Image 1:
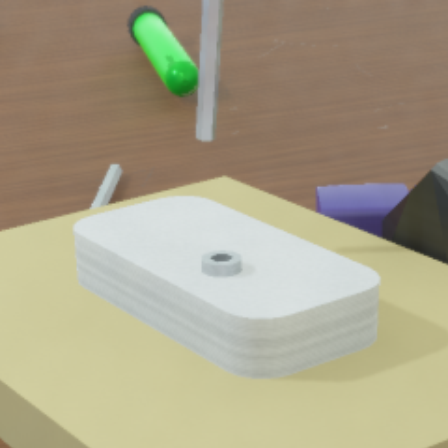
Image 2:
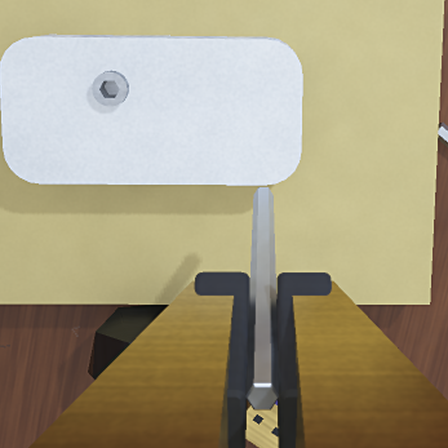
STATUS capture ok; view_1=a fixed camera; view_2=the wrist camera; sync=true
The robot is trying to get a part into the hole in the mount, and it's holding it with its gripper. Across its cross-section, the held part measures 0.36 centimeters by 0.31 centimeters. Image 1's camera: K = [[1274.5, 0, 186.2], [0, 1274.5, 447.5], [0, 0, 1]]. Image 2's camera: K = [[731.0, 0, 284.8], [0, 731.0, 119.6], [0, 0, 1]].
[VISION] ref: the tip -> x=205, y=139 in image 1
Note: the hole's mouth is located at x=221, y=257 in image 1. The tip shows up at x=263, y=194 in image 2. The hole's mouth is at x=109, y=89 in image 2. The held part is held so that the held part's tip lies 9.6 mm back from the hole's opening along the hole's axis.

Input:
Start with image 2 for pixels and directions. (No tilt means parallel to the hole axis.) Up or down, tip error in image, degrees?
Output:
Up 6°
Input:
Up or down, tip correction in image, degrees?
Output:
Down 6°
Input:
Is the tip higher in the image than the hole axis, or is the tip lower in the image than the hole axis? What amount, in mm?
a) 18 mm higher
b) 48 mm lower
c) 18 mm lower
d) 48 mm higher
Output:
c
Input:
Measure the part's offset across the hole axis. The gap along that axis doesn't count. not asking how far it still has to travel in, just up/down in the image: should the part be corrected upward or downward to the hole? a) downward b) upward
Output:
b
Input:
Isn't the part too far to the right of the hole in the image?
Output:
Yes
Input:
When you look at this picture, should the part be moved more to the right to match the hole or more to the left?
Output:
left
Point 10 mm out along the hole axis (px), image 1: x=220, y=197
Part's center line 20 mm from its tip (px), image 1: x=211, y=23
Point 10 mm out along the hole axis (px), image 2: x=97, y=96
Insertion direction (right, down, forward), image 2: [-0.03, -0.16, 0.99]
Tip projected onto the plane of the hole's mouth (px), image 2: x=263, y=181
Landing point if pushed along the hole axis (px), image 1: x=206, y=191
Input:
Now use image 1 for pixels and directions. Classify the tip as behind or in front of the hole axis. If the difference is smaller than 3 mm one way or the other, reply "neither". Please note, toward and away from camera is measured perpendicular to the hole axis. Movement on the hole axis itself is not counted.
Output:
Behind
